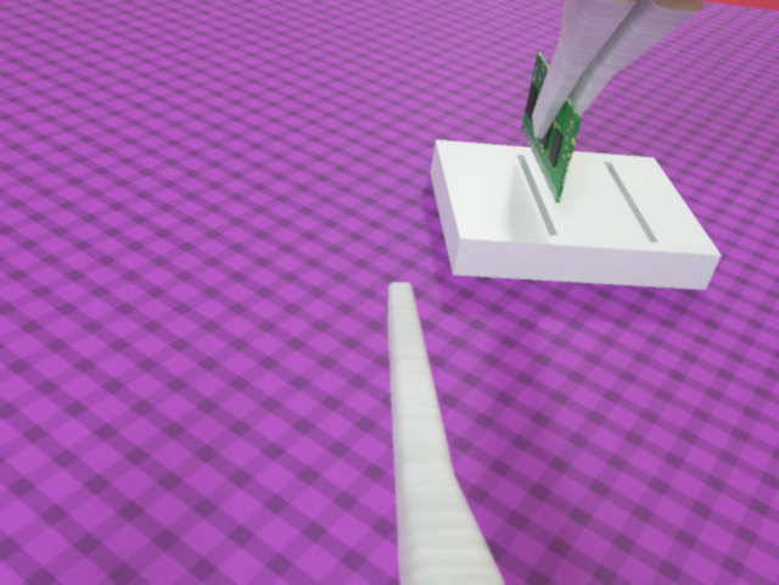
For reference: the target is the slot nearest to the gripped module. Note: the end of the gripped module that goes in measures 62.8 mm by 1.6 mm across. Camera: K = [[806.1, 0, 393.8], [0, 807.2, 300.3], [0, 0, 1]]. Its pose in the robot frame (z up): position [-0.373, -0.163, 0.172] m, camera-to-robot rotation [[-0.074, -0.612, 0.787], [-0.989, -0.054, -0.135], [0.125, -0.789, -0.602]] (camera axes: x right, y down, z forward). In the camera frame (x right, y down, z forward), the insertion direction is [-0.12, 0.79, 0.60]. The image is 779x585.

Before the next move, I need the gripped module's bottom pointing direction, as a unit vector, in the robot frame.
[0.00, -0.02, -1.00]
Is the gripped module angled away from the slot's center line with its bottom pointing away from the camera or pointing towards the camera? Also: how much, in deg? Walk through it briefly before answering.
If it were straight, the gripped module would be seen about 64° from end-on
It's seen about 64° from end-on
Its back end leans 64 - 64 = 0°
Answer: 0°
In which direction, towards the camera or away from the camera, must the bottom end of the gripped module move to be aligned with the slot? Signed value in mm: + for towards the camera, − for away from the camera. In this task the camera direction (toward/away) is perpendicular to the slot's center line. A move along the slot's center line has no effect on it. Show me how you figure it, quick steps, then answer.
Bottom at (538, 162), slot at (535, 192)
Gap along the axis ≈ 10.3 mm
Pushed straight in, it lands at (533, 185)
Its miss has a component of 6.2 px away from the camera
Scale that way ≈ 1.14 px/mm
Offset = 6.2 / 1.14 = 5.4 mm
Answer: 5.4
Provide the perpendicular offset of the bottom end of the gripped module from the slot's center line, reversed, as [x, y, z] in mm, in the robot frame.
[-5.8, 0.2, 0.0]
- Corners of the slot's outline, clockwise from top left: (515, 154), (523, 155), (558, 236), (549, 235)
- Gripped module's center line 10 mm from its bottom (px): (544, 140)
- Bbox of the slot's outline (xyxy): [515, 154, 558, 236]
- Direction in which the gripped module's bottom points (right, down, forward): [-0.10, 0.79, 0.61]
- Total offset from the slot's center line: 5.8 mm
